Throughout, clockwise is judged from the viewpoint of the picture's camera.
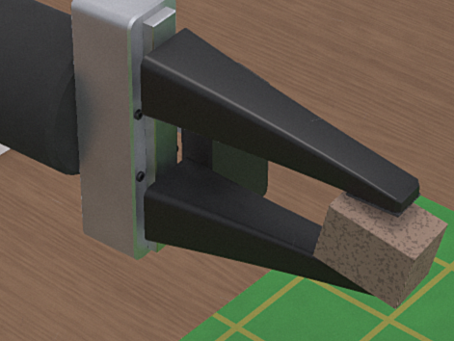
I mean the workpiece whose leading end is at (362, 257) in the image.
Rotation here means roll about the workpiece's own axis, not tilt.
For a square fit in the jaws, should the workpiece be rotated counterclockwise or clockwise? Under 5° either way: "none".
counterclockwise

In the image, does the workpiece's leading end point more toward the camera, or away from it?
toward
